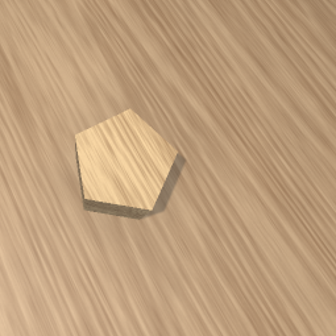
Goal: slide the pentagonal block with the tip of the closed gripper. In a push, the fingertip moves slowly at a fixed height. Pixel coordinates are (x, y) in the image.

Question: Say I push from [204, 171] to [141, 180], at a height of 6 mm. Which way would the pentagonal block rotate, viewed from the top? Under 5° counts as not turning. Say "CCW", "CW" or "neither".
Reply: neither
